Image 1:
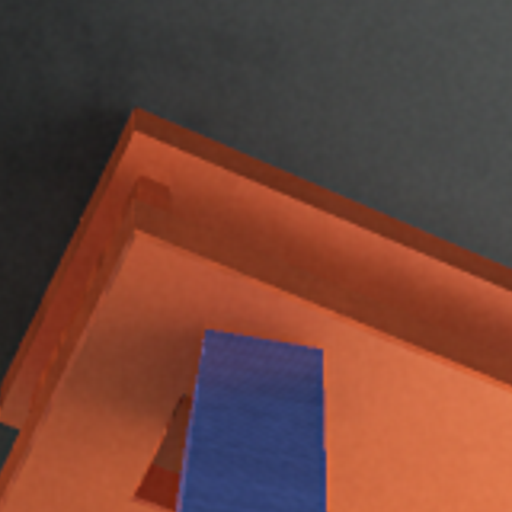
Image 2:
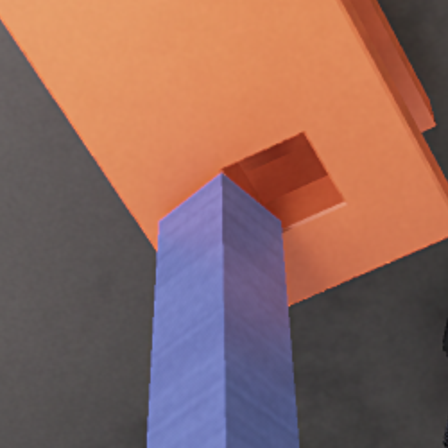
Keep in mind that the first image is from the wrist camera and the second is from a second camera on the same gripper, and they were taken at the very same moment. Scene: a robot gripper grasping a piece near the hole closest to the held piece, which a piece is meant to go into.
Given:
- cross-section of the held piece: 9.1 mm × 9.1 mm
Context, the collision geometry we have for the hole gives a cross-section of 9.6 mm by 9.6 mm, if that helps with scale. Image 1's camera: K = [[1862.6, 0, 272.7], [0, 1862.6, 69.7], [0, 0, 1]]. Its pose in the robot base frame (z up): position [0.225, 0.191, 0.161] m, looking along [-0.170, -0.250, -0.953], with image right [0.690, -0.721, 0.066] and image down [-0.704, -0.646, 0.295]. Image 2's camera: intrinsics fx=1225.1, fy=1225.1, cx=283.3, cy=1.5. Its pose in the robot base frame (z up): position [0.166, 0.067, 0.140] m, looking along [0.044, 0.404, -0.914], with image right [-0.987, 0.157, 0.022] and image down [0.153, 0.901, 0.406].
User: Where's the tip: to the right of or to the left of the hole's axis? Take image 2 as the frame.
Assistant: left
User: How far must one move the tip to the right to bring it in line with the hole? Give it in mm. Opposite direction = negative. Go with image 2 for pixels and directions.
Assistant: 6.7
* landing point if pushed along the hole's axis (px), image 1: [253, 388]
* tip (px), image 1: [254, 393]
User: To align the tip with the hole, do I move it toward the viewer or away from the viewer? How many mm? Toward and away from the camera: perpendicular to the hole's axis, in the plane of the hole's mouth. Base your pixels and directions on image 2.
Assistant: 3.8 mm toward
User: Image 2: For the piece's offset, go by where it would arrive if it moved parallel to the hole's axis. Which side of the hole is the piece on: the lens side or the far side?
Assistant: the far side
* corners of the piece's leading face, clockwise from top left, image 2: [158, 221], [221, 172], [281, 221], [219, 268]
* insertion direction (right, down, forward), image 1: [-0.07, -0.29, 0.95]
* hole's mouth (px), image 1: [214, 470]
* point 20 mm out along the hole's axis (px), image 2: [288, 307]
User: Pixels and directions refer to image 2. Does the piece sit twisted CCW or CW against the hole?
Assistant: It sits twisted 15.5° CCW.
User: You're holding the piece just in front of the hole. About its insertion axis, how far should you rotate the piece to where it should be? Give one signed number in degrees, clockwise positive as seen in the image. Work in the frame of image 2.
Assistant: +15.5°
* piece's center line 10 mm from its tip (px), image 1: [250, 450]
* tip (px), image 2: [220, 221]
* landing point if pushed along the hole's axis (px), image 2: [220, 217]
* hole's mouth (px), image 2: [283, 187]
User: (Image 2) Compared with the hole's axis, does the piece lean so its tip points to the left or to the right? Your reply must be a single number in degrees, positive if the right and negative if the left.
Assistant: -1.9
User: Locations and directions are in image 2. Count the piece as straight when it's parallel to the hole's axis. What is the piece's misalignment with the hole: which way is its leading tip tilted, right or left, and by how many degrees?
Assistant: Left, 1.9 degrees
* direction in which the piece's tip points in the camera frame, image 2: [-0.05, -0.49, 0.87]
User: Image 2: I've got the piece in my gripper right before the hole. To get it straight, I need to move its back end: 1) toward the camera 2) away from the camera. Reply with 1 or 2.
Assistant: 1
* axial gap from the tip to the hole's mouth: 0.7 mm
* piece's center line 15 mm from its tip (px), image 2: [221, 323]
